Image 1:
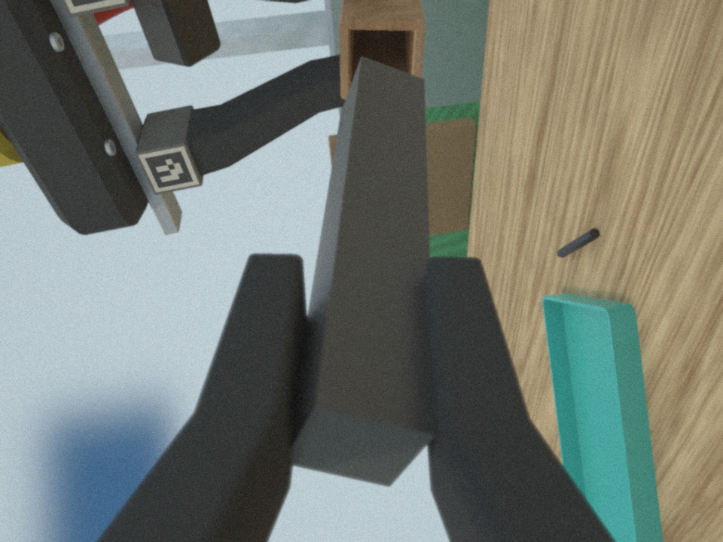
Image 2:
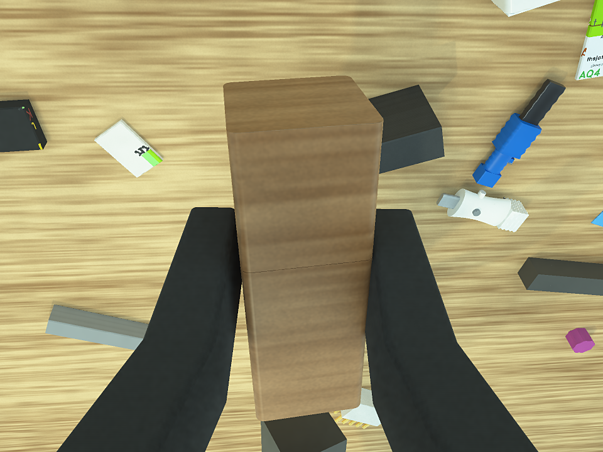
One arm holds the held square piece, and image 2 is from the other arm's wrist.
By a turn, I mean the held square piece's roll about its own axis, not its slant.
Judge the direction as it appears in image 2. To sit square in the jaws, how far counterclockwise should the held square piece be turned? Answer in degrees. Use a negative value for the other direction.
-19

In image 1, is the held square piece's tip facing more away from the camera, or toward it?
Away
